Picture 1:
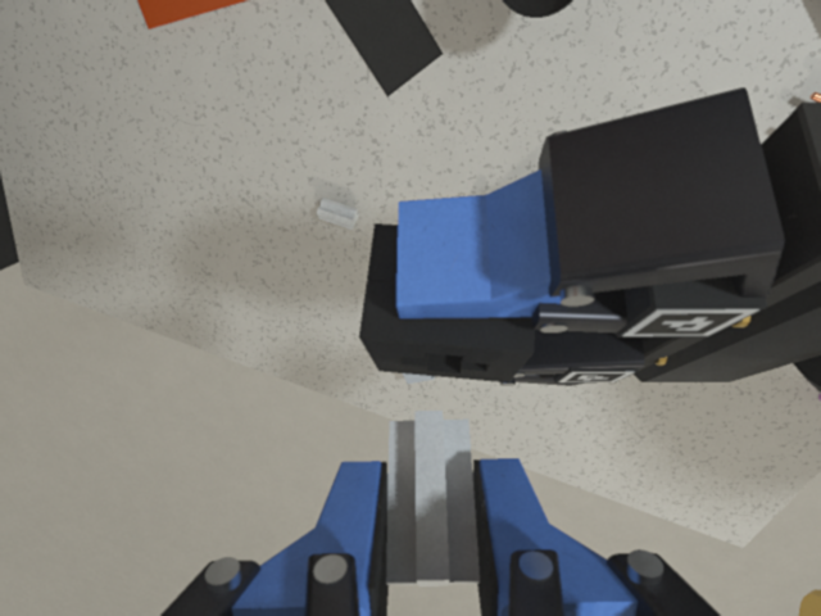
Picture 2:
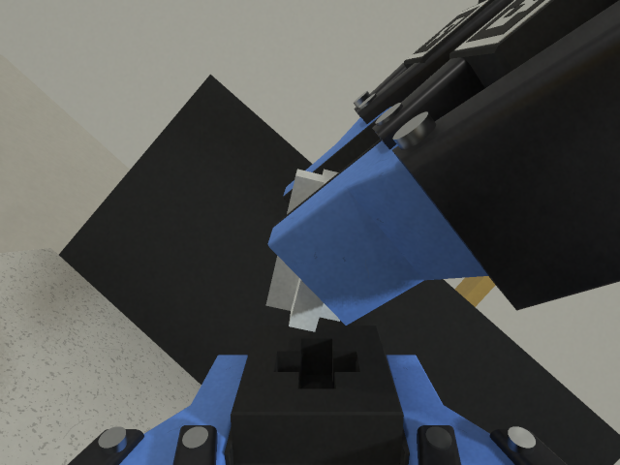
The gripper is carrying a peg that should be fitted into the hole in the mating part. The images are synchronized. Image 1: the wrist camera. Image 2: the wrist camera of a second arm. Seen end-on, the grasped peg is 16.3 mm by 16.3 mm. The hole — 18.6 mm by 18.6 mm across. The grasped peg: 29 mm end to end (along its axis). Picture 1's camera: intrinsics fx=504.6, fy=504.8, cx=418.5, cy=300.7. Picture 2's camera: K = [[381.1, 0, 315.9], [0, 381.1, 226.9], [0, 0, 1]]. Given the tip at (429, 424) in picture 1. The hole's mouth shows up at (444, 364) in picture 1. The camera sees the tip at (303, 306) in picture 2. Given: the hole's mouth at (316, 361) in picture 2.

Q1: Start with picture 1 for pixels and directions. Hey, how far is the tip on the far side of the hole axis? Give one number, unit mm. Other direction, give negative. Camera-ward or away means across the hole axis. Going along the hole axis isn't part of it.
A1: 3.0

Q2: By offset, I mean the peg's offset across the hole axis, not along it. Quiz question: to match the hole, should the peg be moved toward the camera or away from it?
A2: Toward it

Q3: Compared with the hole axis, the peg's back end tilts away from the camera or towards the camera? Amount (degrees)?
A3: towards, 14°

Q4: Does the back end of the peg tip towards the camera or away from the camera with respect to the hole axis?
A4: towards

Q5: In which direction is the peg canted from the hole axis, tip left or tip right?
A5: left

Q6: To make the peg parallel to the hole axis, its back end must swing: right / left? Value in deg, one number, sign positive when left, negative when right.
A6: 6

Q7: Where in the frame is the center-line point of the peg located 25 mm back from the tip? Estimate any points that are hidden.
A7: (432, 557)

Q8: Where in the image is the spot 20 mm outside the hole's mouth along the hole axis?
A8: (436, 463)

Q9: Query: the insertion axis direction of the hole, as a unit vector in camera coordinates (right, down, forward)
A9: [0.10, -0.94, 0.31]

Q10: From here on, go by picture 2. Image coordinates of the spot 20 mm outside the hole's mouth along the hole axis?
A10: (316, 278)

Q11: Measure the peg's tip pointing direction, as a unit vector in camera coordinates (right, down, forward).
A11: [-0.24, 0.90, 0.36]

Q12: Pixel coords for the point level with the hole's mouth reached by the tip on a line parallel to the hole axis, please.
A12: (304, 355)

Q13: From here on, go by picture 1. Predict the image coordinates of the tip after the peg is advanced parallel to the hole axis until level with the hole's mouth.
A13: (434, 366)

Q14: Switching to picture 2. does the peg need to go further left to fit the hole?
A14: no

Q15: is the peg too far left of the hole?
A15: yes

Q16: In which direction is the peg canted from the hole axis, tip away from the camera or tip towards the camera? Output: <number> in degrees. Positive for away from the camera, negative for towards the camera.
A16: 7
